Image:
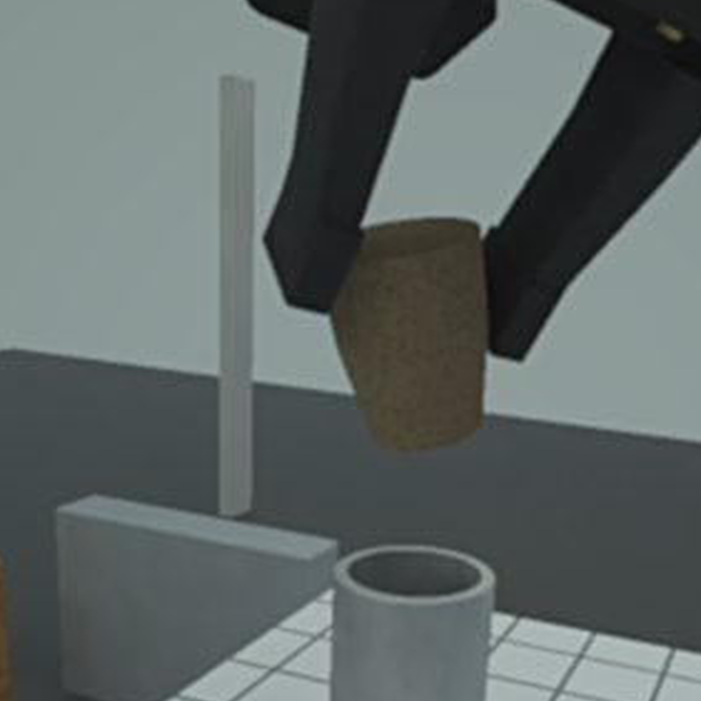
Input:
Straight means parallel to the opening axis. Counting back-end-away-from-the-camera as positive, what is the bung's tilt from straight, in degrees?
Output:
-11 degrees
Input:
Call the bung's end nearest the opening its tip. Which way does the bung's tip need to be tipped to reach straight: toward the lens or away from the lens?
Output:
Toward the lens, by 11°.
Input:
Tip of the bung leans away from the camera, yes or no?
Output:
Yes
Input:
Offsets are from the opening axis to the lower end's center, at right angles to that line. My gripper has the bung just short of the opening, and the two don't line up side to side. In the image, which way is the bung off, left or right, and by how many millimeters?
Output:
Right, 1.0 mm
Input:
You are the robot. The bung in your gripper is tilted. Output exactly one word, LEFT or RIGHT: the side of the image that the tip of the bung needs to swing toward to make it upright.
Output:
LEFT
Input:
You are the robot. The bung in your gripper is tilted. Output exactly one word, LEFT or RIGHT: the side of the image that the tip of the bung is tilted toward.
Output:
RIGHT
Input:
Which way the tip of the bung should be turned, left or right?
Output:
It should be turned to the left.
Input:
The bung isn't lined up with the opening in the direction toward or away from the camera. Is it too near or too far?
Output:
Too near
